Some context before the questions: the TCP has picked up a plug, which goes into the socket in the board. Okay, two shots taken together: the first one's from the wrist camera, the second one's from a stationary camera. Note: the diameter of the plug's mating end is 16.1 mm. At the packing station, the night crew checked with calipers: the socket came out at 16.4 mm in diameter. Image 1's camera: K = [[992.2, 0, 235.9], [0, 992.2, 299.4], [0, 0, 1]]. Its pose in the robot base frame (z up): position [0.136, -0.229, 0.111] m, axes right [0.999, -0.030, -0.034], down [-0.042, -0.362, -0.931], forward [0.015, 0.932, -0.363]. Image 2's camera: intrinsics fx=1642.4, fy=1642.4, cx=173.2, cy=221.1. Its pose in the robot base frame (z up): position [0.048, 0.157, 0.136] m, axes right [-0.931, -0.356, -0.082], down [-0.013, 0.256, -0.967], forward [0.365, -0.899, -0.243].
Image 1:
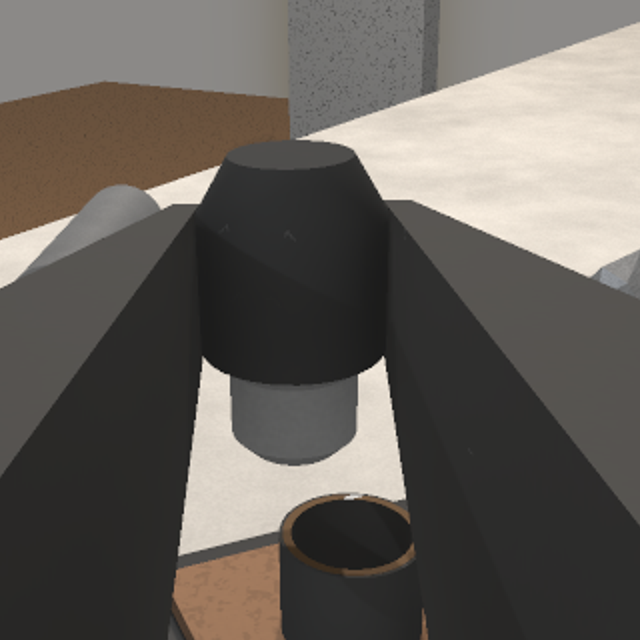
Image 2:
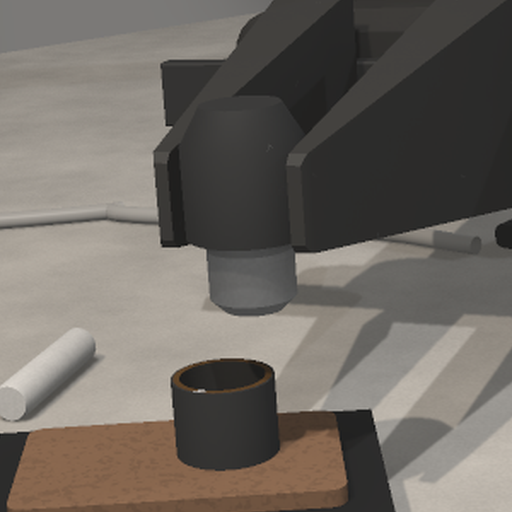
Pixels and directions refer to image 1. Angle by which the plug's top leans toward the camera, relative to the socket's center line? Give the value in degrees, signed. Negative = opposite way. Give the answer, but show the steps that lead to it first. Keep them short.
Tip at (294, 443)
30 mm back along its center line: (291, 221)
If it were straight, that would be at (291, 221)
The difference has a component of 0.0 px away from the camera
At about 2.46 px/mm, that's 0.0 / 2.46 = 0.0 mm
Its top leans asin(0.0 / 30) = 0° that way
=> 0

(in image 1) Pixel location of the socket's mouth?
(351, 532)

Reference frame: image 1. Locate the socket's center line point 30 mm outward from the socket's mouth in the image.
(353, 327)

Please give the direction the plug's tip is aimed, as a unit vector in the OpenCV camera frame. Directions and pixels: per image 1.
[0.03, 0.93, 0.36]

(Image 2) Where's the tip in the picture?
(254, 307)

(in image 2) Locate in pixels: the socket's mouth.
(222, 375)

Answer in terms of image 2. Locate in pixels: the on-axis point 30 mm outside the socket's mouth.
(210, 221)

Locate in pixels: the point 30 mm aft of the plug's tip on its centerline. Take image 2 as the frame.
(242, 147)

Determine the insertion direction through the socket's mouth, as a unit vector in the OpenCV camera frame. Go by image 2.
[0.08, 0.97, 0.24]

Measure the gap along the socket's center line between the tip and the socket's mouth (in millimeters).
13.8 mm

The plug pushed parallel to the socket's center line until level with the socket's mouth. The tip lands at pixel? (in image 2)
(259, 378)

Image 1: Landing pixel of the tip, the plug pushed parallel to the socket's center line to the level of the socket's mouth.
(295, 533)

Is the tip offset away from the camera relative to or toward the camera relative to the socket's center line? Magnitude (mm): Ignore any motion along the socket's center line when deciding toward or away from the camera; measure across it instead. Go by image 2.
toward, 3.0 mm

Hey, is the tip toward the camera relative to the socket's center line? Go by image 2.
yes
